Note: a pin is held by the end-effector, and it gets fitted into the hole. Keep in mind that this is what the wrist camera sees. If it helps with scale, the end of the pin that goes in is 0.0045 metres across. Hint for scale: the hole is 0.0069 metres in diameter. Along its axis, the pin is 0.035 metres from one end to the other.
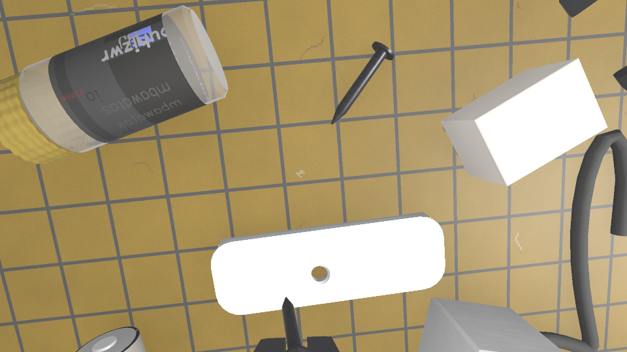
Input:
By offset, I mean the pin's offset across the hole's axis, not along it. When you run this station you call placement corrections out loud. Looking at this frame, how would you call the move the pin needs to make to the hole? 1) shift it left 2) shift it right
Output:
2
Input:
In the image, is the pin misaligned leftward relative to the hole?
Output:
Yes
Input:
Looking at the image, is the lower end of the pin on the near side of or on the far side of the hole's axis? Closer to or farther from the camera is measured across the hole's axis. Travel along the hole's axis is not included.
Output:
far side
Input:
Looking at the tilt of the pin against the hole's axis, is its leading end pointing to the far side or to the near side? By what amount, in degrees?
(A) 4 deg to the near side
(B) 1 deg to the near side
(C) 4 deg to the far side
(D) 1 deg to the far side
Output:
A
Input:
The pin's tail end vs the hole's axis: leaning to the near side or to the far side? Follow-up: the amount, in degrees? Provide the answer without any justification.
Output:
4 deg to the far side
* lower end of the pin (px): [286, 297]
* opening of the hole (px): [319, 274]
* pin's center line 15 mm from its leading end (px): [290, 320]
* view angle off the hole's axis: 25 deg
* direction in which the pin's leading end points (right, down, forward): [-0.16, -0.22, 0.96]
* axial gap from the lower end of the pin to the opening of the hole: 6 mm
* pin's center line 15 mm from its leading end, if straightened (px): [285, 319]
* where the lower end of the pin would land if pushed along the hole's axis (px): [286, 290]
